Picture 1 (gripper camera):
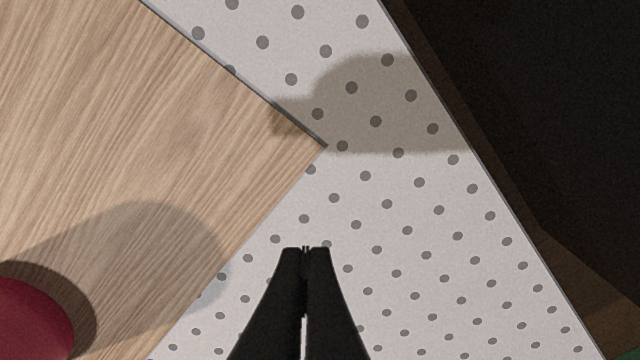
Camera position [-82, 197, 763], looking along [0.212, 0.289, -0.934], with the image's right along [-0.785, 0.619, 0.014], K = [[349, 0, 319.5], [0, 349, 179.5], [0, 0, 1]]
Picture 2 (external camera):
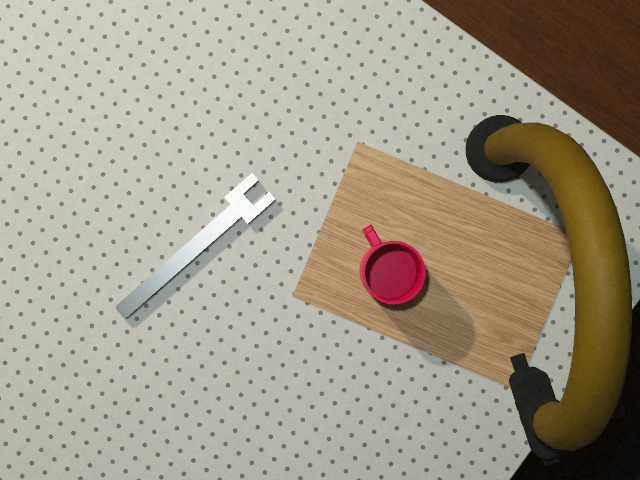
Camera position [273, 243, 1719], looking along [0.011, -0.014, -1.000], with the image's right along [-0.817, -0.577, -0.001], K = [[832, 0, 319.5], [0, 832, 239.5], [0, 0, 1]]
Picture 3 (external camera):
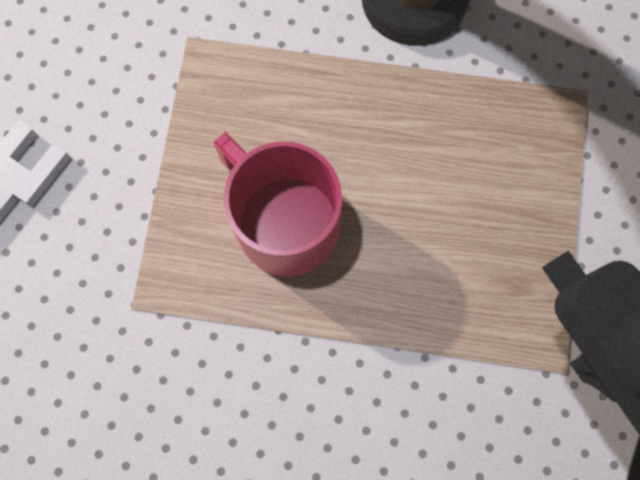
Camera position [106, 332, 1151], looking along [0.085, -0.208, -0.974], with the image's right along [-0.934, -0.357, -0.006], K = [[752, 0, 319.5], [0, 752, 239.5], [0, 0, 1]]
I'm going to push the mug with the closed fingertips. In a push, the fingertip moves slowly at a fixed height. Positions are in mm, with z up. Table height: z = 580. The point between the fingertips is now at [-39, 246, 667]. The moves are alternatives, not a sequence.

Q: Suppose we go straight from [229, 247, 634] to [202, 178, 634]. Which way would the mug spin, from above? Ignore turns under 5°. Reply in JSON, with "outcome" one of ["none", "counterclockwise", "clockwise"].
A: {"outcome": "clockwise"}

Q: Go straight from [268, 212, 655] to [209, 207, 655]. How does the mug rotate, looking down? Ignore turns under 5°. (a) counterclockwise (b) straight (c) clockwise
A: b

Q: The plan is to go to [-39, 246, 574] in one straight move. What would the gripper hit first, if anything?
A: The table
